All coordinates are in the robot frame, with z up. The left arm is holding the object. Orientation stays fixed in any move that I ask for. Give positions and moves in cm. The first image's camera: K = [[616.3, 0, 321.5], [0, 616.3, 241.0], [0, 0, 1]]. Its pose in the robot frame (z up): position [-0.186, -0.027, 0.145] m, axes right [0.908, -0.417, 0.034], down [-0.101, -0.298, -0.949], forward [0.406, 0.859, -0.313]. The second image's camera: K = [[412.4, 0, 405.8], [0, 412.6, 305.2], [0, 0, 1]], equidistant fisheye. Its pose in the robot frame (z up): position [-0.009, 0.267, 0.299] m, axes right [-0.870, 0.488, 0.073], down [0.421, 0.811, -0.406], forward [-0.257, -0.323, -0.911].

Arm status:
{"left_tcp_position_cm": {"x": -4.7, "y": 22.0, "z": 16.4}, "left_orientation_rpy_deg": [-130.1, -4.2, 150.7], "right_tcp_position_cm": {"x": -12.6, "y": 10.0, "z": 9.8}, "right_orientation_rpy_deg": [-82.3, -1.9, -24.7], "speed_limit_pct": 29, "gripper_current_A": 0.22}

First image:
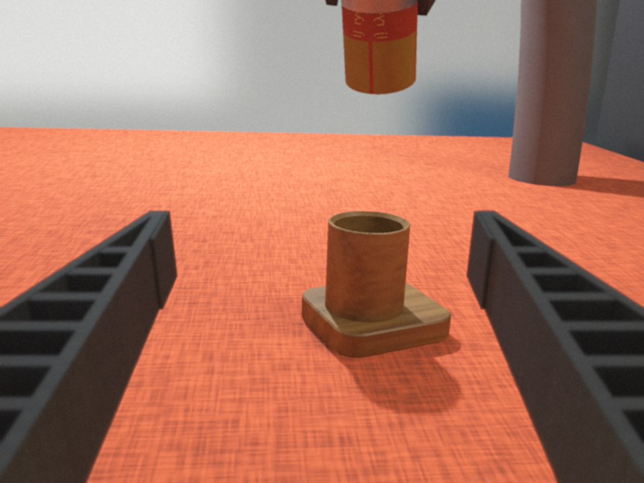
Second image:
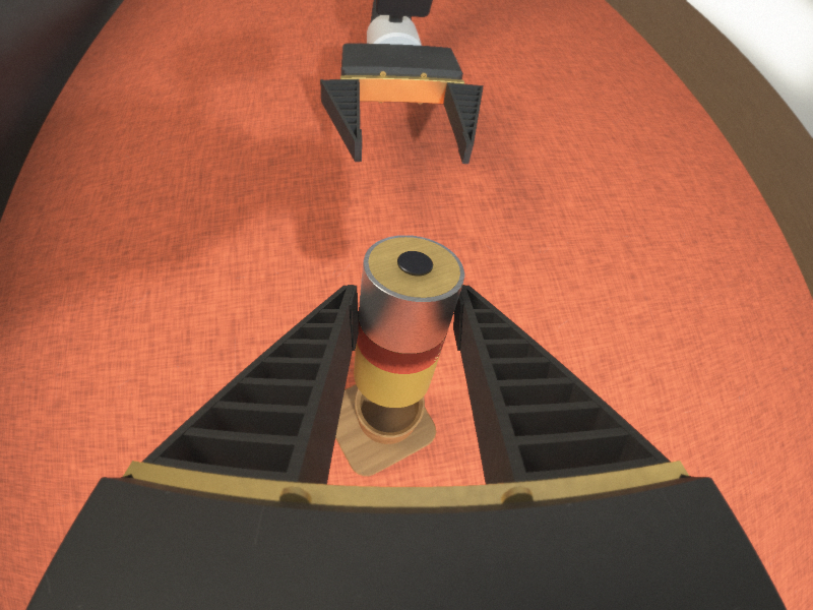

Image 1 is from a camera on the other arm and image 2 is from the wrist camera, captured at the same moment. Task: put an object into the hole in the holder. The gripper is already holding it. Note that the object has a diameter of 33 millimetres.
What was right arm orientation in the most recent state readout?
[-82.3, -1.9, -24.7]
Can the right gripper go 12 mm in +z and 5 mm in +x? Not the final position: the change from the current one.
{"x": 0.5, "y": 0.0, "z": 1.2}
